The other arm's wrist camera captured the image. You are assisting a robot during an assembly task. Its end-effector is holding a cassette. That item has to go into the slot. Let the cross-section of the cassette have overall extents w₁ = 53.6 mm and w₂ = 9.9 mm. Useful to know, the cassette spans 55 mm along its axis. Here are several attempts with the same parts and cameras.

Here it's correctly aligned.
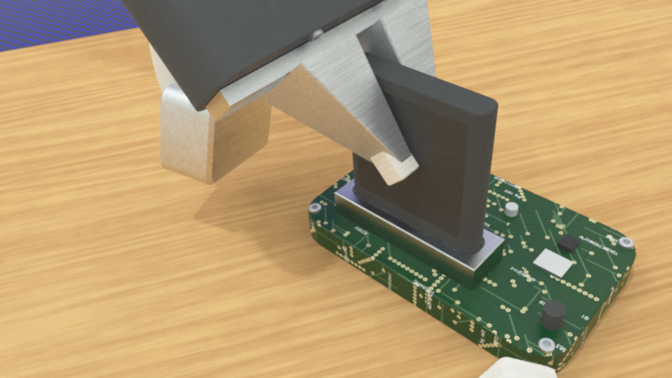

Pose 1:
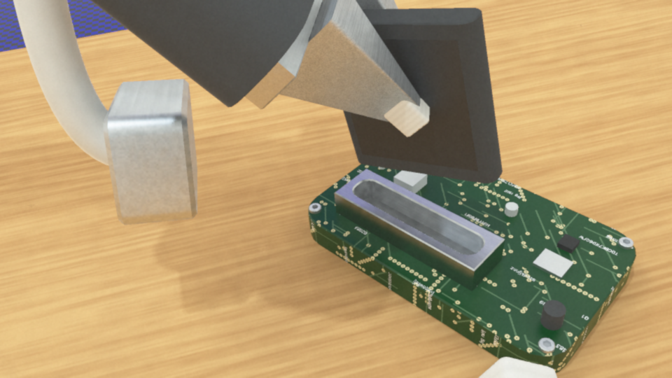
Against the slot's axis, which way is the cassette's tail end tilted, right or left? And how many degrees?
Left, 11 deg
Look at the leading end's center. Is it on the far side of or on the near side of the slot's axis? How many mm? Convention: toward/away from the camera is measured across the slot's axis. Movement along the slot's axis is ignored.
Far side, 4.1 mm
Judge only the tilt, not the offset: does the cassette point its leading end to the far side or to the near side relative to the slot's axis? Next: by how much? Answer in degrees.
Near side, 2 deg
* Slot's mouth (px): [414, 214]
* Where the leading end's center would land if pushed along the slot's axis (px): [424, 206]
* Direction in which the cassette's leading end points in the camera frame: [0.26, 0.77, 0.58]

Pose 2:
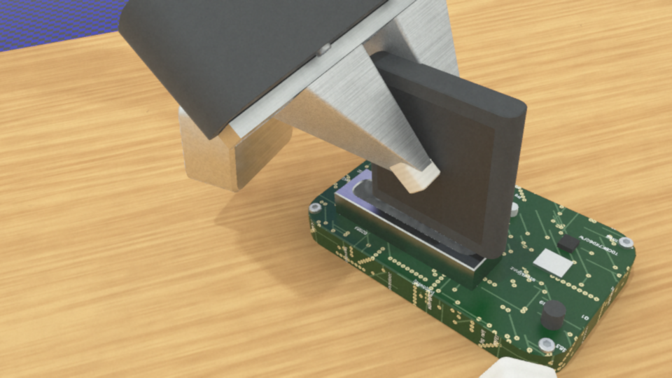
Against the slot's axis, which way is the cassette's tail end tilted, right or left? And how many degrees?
0 deg
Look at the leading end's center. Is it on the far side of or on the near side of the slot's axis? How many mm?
Near side, 5.7 mm
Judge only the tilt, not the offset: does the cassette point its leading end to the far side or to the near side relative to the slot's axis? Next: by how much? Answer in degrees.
0 deg
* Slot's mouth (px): [414, 214]
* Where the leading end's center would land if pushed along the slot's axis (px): [434, 225]
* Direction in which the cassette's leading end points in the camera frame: [0.07, 0.76, 0.65]
